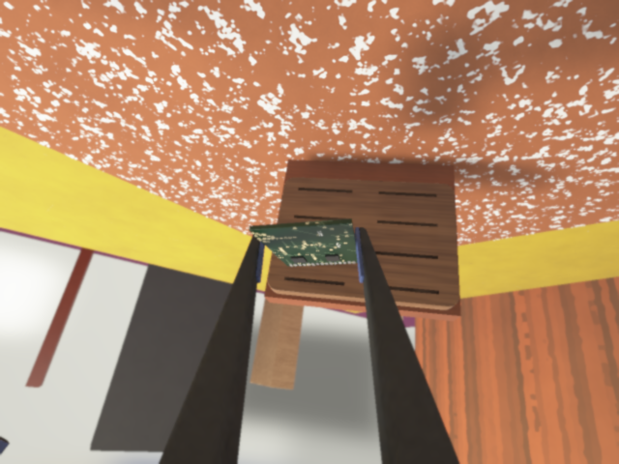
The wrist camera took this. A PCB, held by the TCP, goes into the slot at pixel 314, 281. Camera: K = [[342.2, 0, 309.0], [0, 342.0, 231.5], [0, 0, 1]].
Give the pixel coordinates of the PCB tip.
(322, 263)
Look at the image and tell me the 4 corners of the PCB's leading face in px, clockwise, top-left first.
(288, 263), (358, 259), (358, 263), (287, 266)
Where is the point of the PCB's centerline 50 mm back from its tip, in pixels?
(300, 227)
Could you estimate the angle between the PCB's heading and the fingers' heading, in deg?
67.6°
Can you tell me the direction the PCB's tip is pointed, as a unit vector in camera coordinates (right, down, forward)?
[0.17, 0.31, 0.94]
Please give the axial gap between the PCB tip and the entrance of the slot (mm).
29.3 mm
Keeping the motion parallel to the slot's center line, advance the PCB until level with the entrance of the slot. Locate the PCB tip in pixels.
(327, 280)
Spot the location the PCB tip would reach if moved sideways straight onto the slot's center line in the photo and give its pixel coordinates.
(307, 263)
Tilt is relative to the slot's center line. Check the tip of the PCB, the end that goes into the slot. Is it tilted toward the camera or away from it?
Away from it
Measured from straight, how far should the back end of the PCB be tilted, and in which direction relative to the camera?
4.4°, away from the camera
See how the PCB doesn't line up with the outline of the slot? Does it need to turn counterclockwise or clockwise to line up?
clockwise
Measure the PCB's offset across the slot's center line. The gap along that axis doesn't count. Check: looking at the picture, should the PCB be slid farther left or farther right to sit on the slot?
Farther left
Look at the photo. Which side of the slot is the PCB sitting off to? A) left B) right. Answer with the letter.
B
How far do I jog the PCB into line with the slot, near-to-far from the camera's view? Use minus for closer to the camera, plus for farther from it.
+2.0 mm
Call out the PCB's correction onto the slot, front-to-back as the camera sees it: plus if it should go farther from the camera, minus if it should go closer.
+2.0 mm
